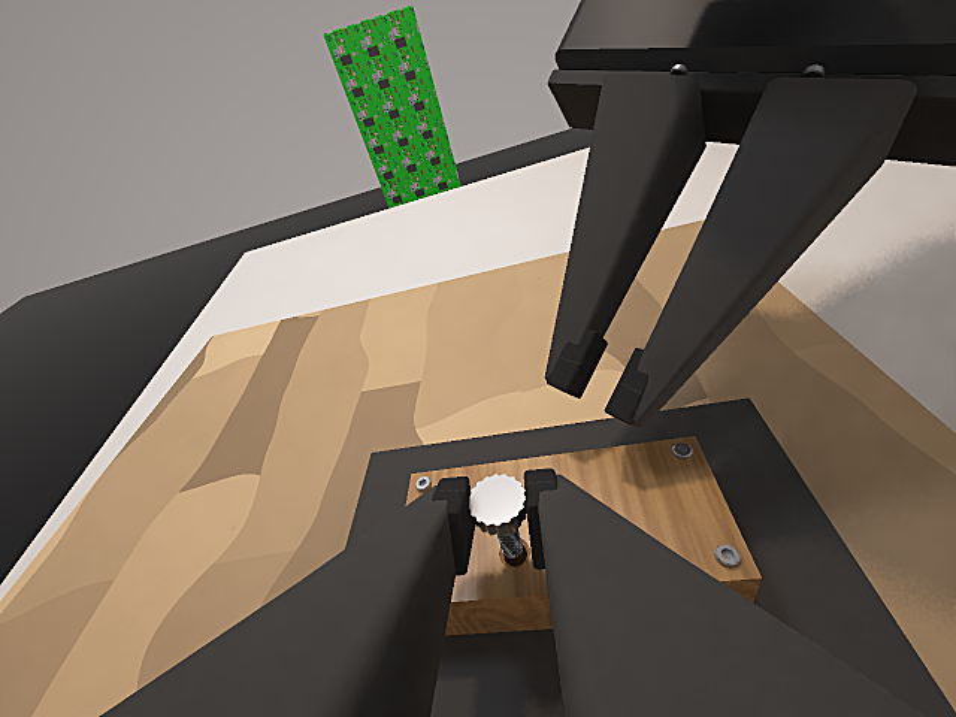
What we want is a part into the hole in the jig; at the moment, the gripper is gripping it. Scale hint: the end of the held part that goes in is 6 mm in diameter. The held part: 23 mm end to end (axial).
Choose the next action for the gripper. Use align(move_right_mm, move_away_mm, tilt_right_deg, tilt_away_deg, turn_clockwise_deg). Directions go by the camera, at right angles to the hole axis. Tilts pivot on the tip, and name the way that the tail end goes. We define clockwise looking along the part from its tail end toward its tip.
align(0.0, 0.0, -2, -2, 0)
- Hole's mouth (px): [514, 552]
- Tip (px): [512, 548]
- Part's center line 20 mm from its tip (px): [498, 505]
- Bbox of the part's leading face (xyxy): [502, 538, 523, 558]
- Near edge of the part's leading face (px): [516, 557]
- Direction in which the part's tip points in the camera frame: [0.22, 0.78, 0.58]
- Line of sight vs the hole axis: 28°
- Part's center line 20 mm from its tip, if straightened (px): [497, 508]
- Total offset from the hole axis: 0 mm
